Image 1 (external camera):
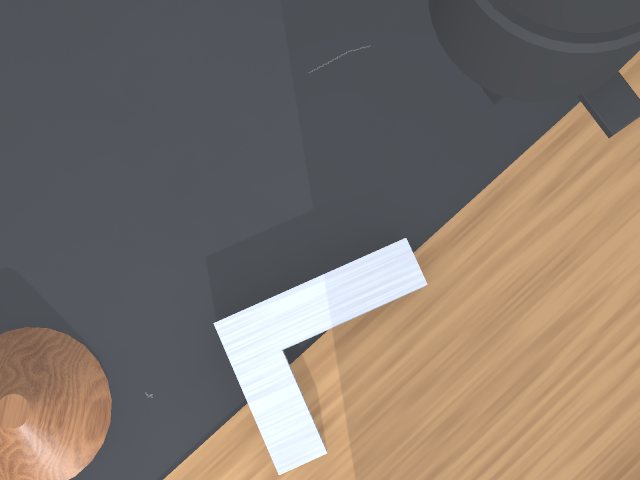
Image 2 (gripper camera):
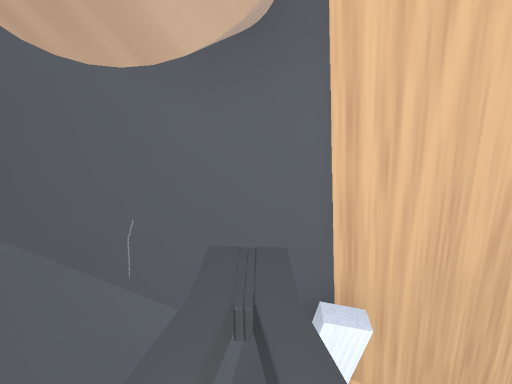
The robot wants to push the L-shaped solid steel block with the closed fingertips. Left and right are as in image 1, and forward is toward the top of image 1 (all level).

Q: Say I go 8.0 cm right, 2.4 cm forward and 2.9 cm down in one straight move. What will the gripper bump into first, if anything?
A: The wooden cylinder
